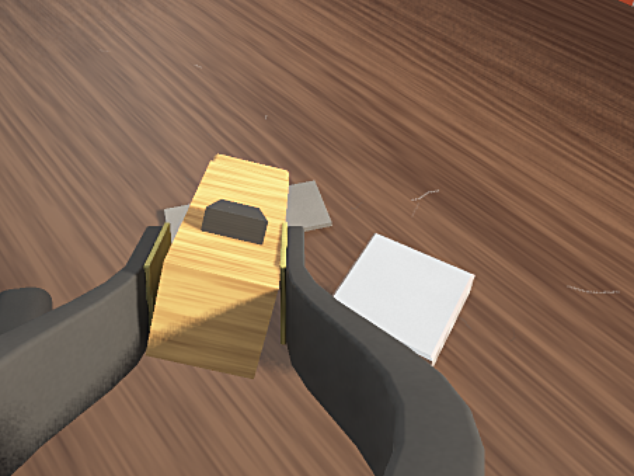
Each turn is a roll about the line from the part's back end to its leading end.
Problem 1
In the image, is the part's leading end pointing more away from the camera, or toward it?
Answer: Away
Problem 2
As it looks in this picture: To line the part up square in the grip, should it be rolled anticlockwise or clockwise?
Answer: Anticlockwise
